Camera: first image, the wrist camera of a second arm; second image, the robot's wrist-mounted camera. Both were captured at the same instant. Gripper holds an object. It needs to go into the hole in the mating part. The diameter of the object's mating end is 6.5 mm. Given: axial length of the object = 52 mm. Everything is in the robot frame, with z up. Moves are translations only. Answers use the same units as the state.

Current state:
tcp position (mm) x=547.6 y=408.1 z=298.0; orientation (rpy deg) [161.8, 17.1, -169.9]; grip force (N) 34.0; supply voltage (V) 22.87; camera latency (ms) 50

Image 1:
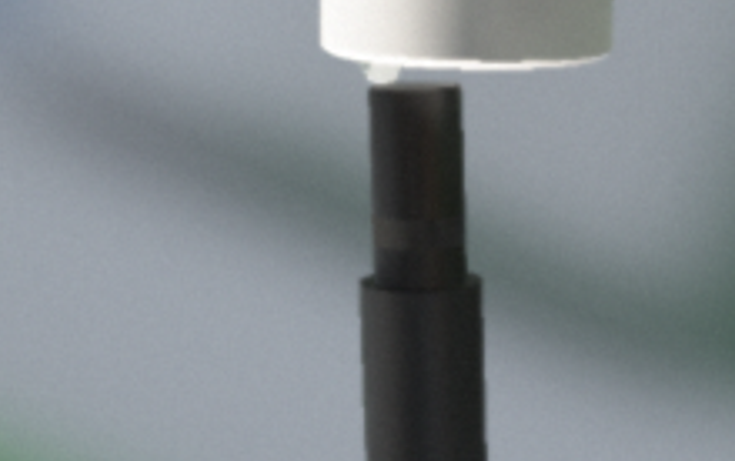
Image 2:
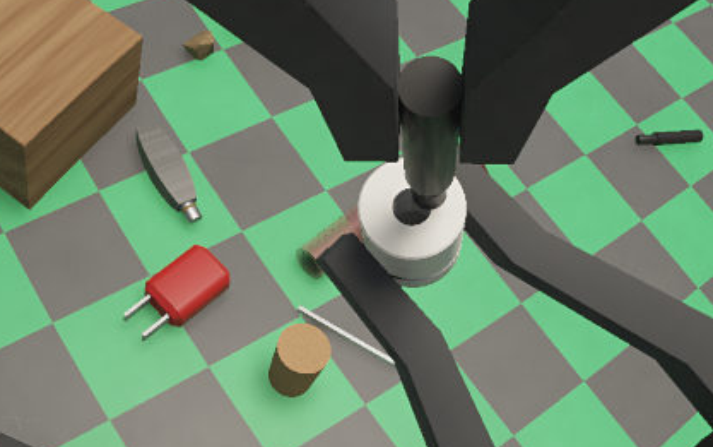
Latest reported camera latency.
50 ms
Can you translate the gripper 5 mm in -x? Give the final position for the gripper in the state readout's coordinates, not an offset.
x=542.6 y=408.1 z=298.0
